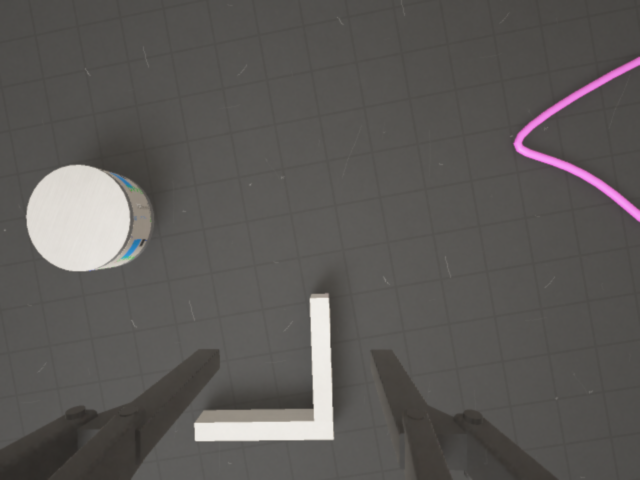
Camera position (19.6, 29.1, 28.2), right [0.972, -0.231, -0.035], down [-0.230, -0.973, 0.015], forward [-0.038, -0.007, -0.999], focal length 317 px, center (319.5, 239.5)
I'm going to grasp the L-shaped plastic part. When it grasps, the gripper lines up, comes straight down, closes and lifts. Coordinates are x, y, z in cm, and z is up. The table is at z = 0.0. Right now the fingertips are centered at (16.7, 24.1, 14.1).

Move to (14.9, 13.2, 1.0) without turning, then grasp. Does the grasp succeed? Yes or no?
No

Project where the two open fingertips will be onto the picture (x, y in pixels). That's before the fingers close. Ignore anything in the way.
(282, 425) and (360, 426)

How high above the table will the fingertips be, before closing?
1.0 cm

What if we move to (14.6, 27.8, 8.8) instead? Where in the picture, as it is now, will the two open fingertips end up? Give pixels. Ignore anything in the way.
(203, 275) and (312, 274)

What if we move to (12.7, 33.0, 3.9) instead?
(189, 208) and (276, 206)

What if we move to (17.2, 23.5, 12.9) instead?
(241, 357) and (380, 357)

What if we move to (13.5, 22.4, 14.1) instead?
(161, 408) and (309, 410)

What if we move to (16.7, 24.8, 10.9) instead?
(236, 324) and (360, 324)

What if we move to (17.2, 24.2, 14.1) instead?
(230, 353) and (381, 354)

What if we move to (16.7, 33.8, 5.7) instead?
(229, 182) and (324, 180)

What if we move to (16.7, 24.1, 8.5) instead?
(250, 324) and (359, 324)
